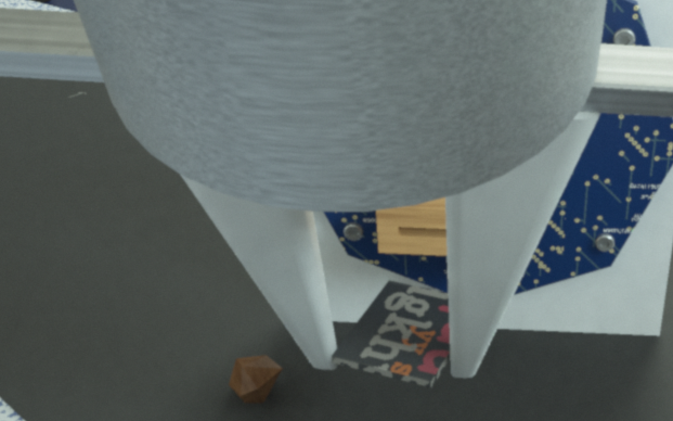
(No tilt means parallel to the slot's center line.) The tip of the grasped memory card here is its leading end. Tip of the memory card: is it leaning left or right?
Right.
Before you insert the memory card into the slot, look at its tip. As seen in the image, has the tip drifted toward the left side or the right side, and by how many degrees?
The right side, 15 degrees
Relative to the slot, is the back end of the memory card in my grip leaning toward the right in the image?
No
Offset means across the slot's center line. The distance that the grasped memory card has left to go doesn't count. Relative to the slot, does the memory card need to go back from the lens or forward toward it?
Forward toward the lens, 1.8 mm.
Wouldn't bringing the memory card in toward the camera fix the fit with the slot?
Yes
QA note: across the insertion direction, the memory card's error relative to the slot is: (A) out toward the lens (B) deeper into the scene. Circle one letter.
B
